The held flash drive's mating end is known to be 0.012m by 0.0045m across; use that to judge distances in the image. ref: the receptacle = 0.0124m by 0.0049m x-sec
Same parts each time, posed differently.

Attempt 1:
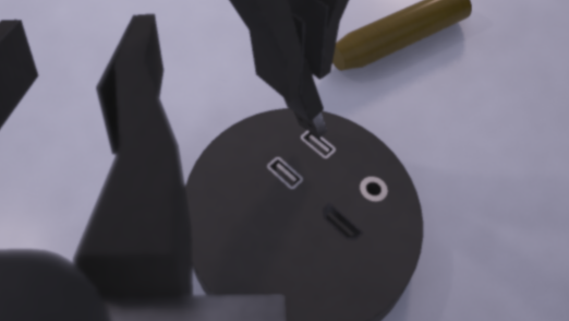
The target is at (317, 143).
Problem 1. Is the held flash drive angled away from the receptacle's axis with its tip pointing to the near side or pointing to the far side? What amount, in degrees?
4° to the near side

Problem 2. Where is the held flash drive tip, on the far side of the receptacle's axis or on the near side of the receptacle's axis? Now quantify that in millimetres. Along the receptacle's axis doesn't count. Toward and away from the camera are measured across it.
1 mm to the far side

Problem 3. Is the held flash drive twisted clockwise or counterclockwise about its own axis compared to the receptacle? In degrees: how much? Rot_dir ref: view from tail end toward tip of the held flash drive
2° clockwise

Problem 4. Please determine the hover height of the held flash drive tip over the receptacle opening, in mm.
8

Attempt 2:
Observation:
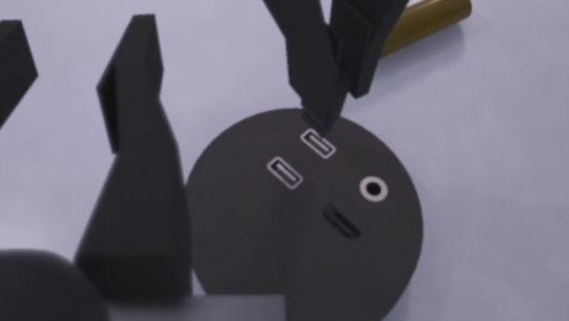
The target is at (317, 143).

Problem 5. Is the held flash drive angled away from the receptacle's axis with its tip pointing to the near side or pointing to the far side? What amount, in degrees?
9° to the far side

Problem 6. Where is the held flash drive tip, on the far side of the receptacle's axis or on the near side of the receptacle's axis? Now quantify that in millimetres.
2 mm to the far side

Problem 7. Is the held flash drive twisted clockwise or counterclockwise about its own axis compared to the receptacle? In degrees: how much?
4° clockwise

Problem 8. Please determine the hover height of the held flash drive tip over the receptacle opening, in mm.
10

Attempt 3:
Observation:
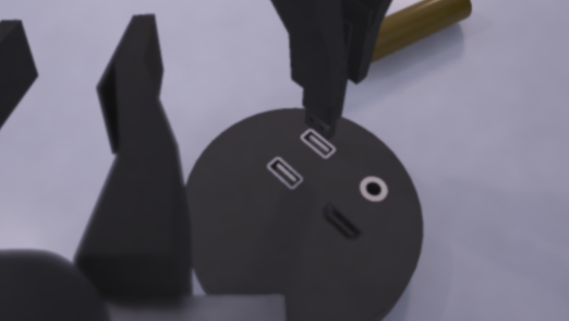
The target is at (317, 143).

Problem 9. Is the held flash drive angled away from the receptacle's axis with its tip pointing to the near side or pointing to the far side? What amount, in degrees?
0°

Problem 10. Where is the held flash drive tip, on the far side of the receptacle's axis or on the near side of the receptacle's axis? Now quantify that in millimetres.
0 mm

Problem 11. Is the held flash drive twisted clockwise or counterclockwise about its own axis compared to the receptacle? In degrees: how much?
0°

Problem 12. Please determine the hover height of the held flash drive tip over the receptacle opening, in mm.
10

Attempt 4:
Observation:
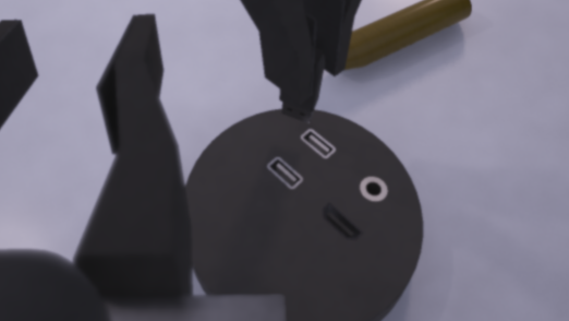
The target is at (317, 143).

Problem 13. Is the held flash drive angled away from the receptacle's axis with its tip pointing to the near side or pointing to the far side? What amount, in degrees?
7° to the far side

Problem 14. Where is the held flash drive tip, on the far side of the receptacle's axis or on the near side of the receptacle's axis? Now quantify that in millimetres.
8 mm to the far side

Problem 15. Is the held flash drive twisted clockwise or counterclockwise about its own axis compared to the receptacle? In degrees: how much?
23° counterclockwise

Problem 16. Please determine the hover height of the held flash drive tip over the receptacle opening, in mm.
7

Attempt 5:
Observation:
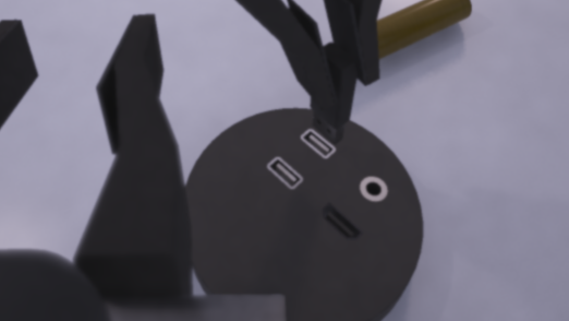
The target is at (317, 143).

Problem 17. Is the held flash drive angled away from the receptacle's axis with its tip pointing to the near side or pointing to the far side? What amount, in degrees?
0°

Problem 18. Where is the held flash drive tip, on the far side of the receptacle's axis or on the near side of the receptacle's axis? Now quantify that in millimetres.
3 mm to the near side

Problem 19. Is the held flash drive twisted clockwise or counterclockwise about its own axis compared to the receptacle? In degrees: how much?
5° clockwise

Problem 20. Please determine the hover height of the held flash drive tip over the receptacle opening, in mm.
13

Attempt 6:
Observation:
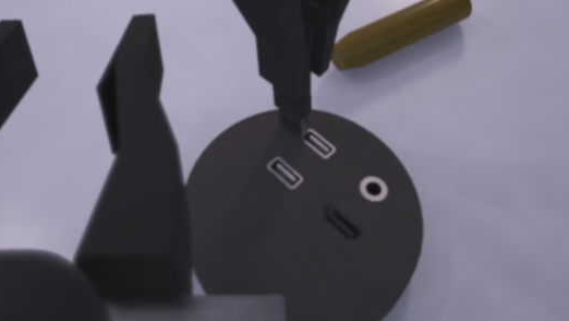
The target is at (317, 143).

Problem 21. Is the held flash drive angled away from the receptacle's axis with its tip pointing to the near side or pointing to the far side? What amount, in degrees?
7° to the near side

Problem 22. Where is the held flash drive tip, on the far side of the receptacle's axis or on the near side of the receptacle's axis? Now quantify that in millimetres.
5 mm to the far side

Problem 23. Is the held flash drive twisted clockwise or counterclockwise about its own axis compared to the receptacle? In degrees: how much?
4° counterclockwise

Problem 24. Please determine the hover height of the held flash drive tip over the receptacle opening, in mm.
1

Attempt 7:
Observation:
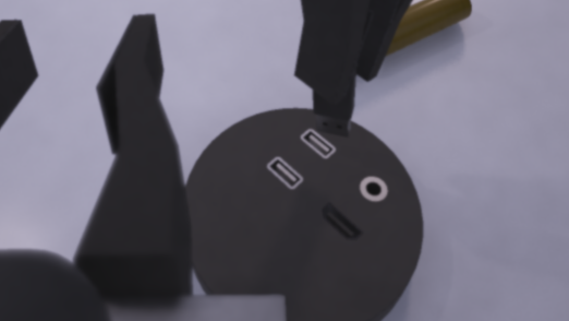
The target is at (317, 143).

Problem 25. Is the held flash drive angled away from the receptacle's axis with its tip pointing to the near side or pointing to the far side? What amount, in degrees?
2° to the near side

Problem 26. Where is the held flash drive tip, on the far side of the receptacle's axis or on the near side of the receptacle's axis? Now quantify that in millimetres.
0 mm

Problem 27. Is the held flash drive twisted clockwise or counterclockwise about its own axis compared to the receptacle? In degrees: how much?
28° counterclockwise

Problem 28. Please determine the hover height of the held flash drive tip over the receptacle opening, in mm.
12

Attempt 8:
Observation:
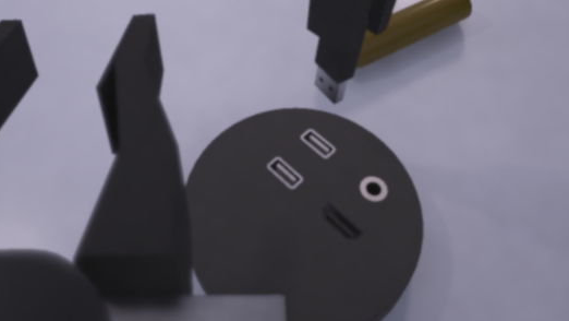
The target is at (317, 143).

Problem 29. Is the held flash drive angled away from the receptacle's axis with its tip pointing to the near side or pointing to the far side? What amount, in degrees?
5° to the near side

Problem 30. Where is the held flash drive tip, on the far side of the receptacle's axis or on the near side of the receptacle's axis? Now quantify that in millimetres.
7 mm to the far side

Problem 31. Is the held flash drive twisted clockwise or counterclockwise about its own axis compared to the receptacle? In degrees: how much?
10° clockwise

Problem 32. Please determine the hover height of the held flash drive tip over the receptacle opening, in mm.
25
